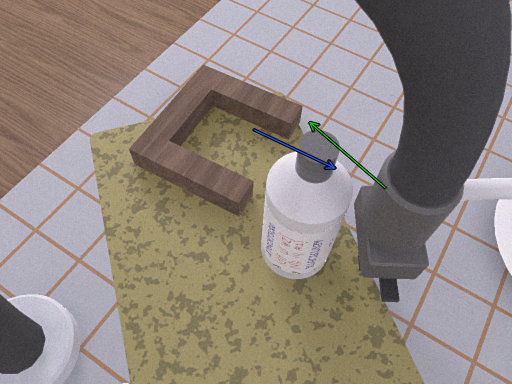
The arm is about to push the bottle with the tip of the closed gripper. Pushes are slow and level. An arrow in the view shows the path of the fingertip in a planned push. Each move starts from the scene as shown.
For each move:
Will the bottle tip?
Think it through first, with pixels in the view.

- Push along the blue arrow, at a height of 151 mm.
Center of mass: (302, 215)
Path: (254, 129) to (334, 167)
The push is 151 mm up, and the edge of the base is 33 mm past the center of mass.
Tipping takes table friction over about 0.2, and most tables have more.
Answer: Yes.

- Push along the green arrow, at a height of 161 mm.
Center of mass: (302, 215)
Path: (385, 187) to (310, 122)
The push is 161 mm up, and the edge of the base is 33 mm past the center of mass.
Tipping takes table friction over about 0.2, and most tables have more.
Answer: Yes.
